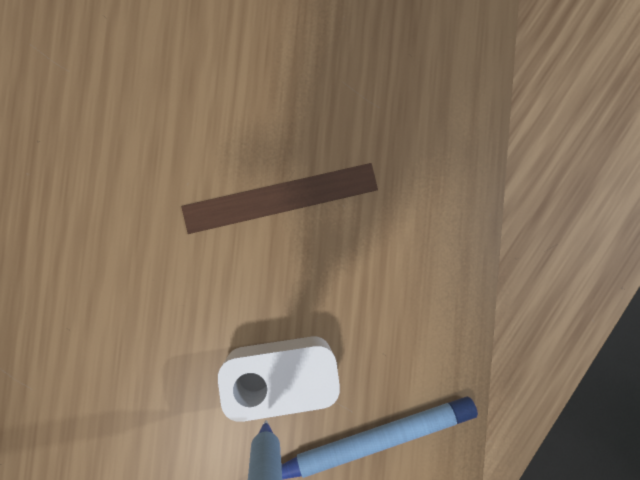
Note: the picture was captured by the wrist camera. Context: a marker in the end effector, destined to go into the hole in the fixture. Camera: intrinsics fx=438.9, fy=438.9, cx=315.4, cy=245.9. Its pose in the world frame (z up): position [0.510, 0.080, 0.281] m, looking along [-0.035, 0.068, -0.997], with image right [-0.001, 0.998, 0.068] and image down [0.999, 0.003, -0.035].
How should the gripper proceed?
Swing the marker's rear end 2° left, pivoting on its leading end. Move the marker 11.7 mm left and 12.0 mm closer to the camera. Then slide it straight in.

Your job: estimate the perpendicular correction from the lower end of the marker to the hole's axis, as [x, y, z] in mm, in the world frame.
[-14.0, -9.2, 0.0]

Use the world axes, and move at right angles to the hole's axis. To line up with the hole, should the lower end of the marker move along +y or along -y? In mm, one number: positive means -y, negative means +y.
9.2

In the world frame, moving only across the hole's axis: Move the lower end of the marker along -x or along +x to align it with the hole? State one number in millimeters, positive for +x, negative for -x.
-14.0

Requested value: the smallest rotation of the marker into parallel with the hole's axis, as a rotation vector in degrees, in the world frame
[2, 0, 0]

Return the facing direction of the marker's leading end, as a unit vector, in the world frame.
[0.00, -0.04, -1.00]

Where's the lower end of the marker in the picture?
(265, 421)

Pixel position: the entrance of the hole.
(250, 390)

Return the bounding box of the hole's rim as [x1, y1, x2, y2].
[232, 372, 267, 407]

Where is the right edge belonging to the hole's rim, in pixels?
(267, 393)

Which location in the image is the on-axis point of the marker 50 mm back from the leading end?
(265, 464)

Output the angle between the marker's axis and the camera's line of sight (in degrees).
20°

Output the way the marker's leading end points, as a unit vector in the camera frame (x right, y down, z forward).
[-0.11, 0.04, 0.99]

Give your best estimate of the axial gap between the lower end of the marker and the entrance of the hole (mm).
9.6 mm

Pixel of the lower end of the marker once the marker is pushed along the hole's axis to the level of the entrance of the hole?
(266, 415)
